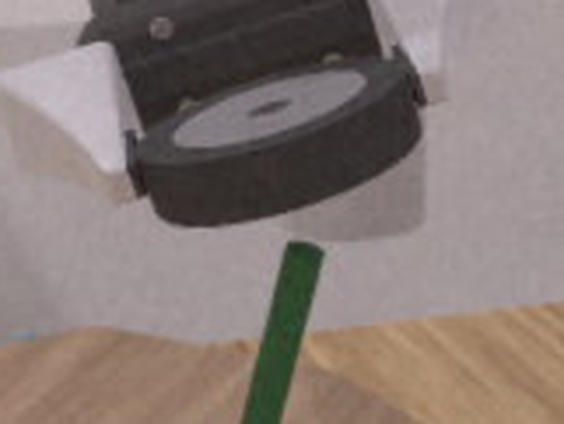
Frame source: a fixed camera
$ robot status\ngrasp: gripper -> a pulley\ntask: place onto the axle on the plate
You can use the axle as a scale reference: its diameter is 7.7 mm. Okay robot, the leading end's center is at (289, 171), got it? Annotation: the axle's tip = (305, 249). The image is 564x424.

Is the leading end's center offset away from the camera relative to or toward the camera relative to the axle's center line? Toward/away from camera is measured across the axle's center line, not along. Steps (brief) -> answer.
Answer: Leading end at (289, 171), axle at (305, 249)
Gap along the axis ≈ 13.2 mm
Pushed straight on, it lands at (273, 234)
Its miss has a component of 6.3 px away from the camera
Scale that way ≈ 1.97 px/mm
Offset = 6.3 / 1.97 = 3.2 mm
Answer: Away
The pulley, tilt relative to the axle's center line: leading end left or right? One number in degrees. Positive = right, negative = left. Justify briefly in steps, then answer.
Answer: Leading end at (289, 171)
10 mm back along its center line: (273, 122)
If it were straight, that would be at (302, 122)
The difference has a component of 27.4 px left
At about 5.37 px/mm, that's 27.4 / 5.37 = 5.1 mm
Its rear end leans asin(5.1 / 10) = 31° that way, so its leading end points right
Answer: 31
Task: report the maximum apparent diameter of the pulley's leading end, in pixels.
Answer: 279 px
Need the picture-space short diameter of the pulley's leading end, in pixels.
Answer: 75 px
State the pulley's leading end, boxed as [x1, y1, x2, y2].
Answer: [156, 118, 423, 229]
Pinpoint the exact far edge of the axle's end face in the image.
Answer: (307, 241)
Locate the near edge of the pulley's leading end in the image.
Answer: (274, 217)
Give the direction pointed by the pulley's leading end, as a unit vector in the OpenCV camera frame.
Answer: [0.28, 0.91, 0.31]
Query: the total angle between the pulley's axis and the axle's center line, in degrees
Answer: 31°
